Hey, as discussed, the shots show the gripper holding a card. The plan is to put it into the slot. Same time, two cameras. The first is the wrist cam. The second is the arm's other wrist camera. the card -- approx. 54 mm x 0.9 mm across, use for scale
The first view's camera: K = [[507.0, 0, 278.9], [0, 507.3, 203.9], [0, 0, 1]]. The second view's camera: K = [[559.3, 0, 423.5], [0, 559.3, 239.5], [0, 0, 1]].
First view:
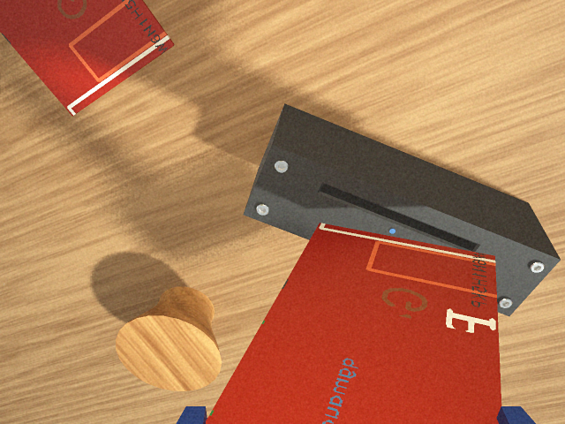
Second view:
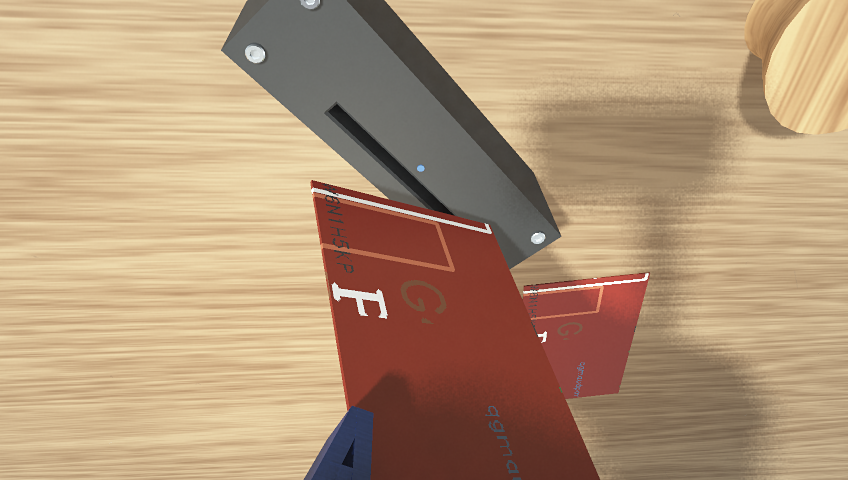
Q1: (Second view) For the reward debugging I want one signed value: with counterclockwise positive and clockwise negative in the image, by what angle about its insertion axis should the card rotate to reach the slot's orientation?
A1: -21°

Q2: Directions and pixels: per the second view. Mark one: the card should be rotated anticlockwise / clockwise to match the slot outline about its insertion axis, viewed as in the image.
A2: clockwise

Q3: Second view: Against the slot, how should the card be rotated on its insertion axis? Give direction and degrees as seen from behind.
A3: Clockwise 21°

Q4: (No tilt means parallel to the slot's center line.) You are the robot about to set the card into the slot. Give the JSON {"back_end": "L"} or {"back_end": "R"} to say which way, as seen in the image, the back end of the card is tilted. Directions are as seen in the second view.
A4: {"back_end": "R"}

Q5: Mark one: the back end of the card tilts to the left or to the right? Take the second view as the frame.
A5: right

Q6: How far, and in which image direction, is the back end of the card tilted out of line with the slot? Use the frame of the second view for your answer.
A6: 8° to the right

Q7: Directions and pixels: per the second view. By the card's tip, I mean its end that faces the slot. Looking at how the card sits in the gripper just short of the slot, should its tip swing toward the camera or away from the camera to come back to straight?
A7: Its tip should swing 11° away from the camera.

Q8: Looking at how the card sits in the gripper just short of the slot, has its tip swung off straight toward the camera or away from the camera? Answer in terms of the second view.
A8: Its tip has swung 11° toward the camera.
